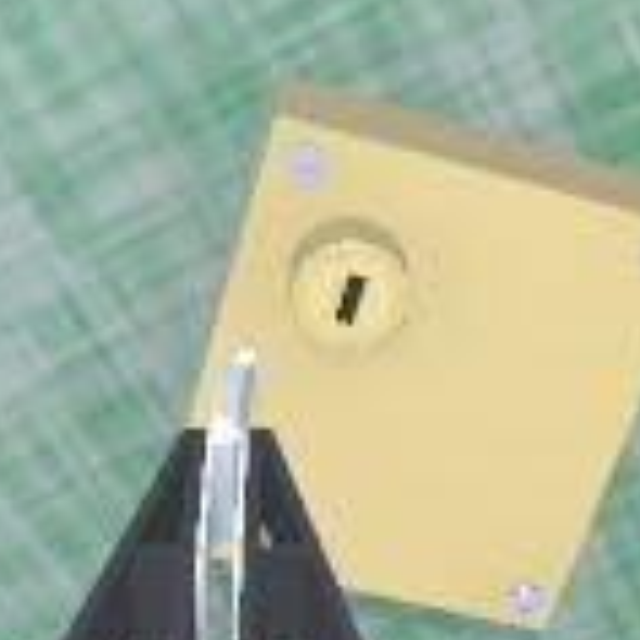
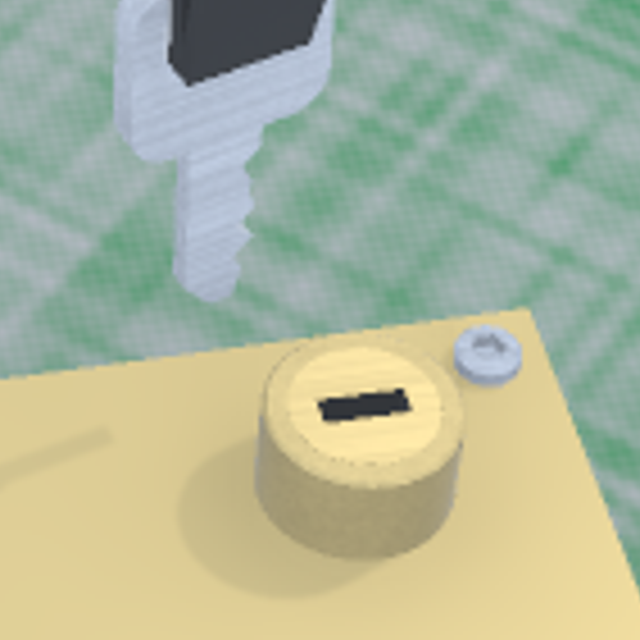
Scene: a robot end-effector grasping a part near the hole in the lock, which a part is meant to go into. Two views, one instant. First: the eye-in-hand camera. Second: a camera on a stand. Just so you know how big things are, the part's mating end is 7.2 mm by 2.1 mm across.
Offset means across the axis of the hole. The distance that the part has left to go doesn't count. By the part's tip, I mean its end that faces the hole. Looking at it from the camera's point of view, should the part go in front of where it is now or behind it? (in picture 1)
front
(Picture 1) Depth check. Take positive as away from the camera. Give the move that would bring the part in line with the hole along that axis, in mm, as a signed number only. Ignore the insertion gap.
-6.4
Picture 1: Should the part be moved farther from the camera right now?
No
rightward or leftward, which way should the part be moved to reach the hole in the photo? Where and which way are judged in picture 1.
rightward
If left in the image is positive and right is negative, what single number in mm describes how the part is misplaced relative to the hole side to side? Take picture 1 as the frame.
+14.8 mm
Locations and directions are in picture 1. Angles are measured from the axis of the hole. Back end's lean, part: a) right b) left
b
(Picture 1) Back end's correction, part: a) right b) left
a
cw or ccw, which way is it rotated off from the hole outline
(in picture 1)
ccw
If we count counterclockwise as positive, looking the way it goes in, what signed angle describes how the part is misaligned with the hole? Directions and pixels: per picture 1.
15.5°
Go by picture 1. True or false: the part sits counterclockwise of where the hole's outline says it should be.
True.
